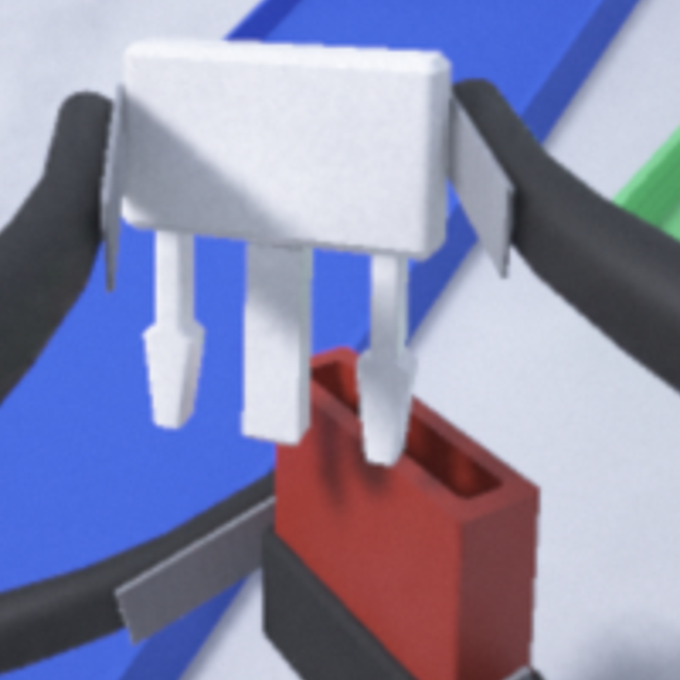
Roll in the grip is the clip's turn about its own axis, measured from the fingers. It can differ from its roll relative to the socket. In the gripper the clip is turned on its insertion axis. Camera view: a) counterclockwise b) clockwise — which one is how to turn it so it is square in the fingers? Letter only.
a

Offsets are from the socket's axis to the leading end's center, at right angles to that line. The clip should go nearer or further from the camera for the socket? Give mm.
Further, 8.6 mm.

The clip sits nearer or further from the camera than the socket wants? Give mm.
Nearer, 8.6 mm.

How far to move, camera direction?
8.6 mm away from the camera.

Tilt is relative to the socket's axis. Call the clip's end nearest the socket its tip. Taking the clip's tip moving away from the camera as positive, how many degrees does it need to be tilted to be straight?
8°

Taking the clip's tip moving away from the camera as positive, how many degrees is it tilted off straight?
-8°

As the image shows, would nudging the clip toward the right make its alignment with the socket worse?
No

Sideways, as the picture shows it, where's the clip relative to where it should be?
Too far left

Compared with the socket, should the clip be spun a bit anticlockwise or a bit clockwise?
clockwise

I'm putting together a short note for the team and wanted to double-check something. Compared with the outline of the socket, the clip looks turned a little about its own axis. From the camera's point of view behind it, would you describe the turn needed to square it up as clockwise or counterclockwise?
Clockwise

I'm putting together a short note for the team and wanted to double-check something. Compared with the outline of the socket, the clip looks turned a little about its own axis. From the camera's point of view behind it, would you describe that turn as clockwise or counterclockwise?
Counterclockwise
